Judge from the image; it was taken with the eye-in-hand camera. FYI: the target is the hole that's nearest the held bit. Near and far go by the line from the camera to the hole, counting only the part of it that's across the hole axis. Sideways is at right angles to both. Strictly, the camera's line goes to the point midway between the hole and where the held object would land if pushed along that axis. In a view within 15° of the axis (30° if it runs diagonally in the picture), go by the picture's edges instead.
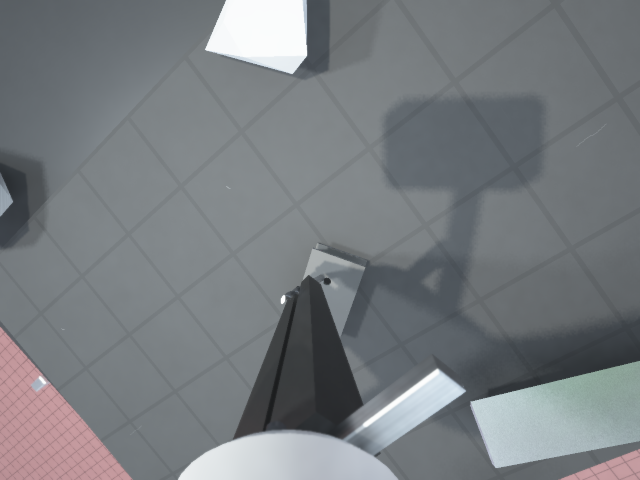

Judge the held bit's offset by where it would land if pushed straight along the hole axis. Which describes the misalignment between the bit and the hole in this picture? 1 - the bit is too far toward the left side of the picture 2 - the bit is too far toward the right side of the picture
1
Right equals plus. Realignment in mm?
4 mm
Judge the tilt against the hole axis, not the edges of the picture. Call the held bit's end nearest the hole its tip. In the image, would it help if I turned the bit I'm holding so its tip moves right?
No
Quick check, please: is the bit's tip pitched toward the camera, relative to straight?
No
